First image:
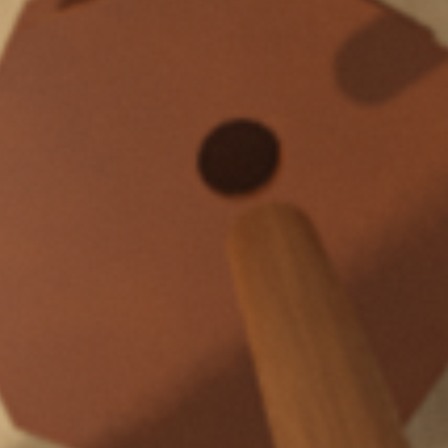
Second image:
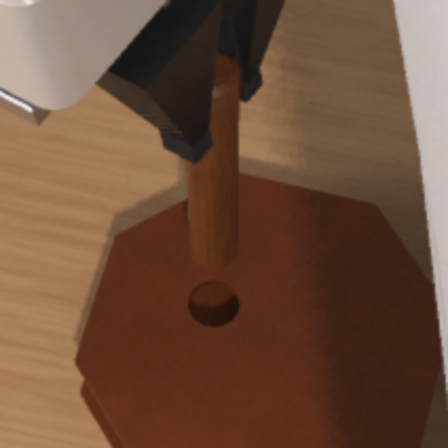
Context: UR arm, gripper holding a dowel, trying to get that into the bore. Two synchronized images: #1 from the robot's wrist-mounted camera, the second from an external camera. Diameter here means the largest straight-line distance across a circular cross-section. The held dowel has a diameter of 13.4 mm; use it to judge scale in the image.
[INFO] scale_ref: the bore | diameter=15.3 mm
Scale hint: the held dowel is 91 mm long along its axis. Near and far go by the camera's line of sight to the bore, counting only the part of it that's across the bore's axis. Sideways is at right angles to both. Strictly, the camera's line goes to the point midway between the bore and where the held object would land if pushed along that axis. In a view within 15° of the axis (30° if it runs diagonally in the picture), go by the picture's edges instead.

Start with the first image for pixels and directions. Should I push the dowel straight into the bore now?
Yes. It's lined up and straight, so slide it straight in.
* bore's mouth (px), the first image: [240, 160]
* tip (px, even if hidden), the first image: [270, 239]
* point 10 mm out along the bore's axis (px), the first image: [248, 181]
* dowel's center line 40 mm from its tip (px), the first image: [323, 392]
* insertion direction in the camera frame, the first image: [0.00, -0.54, 0.84]
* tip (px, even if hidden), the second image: [214, 252]
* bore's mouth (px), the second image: [214, 303]
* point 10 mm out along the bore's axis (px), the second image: [213, 288]
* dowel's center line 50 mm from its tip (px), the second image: [212, 160]
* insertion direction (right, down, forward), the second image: [0.02, 0.39, 0.92]
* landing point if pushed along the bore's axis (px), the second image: [214, 303]
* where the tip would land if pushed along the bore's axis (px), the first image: [241, 160]

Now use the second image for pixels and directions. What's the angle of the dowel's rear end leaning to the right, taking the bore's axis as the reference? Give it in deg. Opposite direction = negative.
0

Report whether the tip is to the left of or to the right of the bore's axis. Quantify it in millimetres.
0 mm
